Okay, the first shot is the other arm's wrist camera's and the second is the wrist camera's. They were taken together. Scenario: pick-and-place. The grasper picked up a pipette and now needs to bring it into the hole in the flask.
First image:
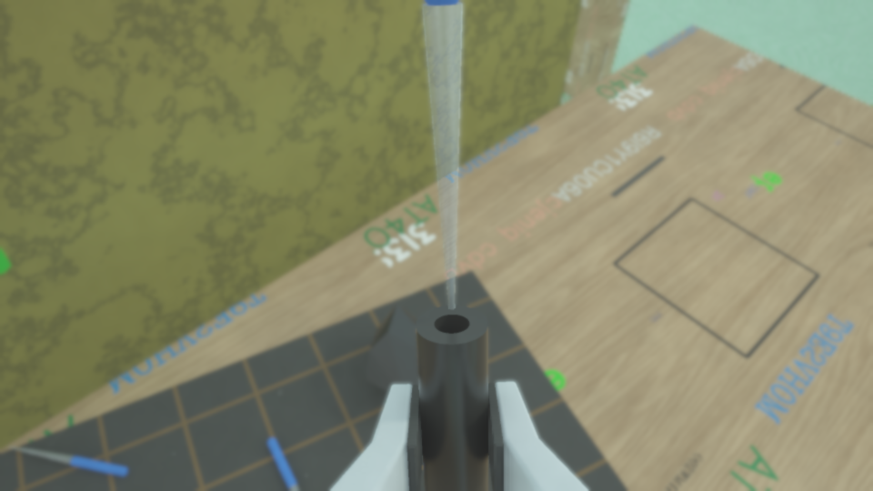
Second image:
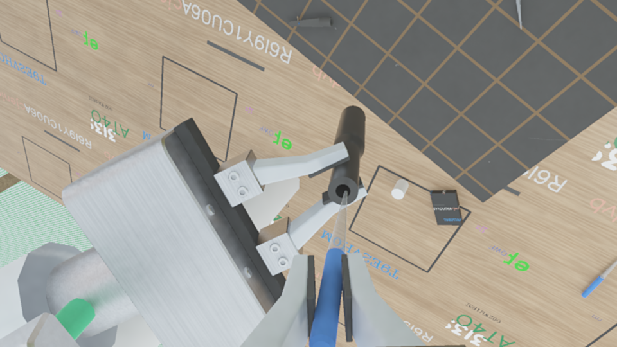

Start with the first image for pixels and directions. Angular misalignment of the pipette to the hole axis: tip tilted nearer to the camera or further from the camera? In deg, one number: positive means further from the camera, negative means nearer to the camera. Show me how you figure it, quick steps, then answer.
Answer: Tip at (451, 307)
50 mm back along its center line: (442, 12)
If it were straight, that would be at (443, 11)
The difference has a component of 0.5 px nearer to the camera
At about 0.68 px/mm, that's 0.5 / 0.68 = 0.7 mm
Its rear end leans asin(0.7 / 50) = 1° that way, so its tip points further from the camera
Answer: 1
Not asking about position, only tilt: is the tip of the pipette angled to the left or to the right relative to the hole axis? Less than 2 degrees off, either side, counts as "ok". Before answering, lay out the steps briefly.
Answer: Tip at (451, 307)
50 mm back along its center line: (442, 12)
If it were straight, that would be at (443, 11)
The difference has a component of 1.0 px to the left
At about 6.9 px/mm, that's 1.0 / 6.9 = 0.1 mm
Its rear end leans asin(0.1 / 50) = 0° that way
Answer: ok
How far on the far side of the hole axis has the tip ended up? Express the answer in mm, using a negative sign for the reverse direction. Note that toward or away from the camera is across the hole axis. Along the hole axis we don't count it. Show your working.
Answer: The first image: tip at (451, 307), hole at (451, 323)
The second image: tip at (345, 192), hole at (343, 191)
Let g be the gap along the axis, d the offset away from the first image's camera, and s the offset to the right in the first image
s ≈ 0.0 mm
In the first image it looks 2.8 mm out along the axis: 0.85 g + 0.53 d = 2.8
In the second image it looks 1.3 mm across the axis (right is positive): 0.84 d + 0.54 s = 1.3
Solving: g = 2.3 mm, d = 1.5 mm
Answer: 1.5
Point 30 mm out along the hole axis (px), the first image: (447, 162)
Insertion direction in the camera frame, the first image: [0.03, 0.90, 0.43]
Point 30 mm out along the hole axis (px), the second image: (338, 222)
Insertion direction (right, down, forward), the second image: [0.12, -0.34, 0.93]
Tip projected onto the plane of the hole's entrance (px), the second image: (346, 189)
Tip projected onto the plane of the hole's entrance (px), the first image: (451, 319)
